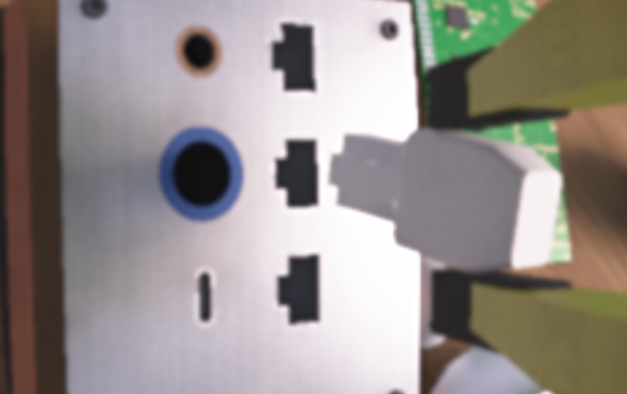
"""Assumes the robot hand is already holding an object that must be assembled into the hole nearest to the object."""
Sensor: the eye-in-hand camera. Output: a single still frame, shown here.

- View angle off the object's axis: 44.7 deg
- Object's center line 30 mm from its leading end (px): [503, 209]
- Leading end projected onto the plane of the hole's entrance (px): [302, 171]
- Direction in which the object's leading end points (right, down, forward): [-0.51, -0.21, 0.83]
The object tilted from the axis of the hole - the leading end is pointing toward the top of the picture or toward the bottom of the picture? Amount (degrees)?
Up, 12.8 deg
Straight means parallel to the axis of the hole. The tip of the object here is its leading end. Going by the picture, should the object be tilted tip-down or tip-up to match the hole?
tip-down
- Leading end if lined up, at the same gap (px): [353, 170]
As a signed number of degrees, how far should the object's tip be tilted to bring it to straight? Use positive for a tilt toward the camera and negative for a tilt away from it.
-6.6°
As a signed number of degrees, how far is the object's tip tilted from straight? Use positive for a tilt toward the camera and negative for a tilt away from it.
+6.6°
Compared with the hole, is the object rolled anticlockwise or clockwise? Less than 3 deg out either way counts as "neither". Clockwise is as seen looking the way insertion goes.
neither
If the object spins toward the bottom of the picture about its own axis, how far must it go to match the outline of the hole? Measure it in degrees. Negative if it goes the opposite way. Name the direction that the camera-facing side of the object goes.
0.7
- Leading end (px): [352, 168]
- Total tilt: 14.3 deg
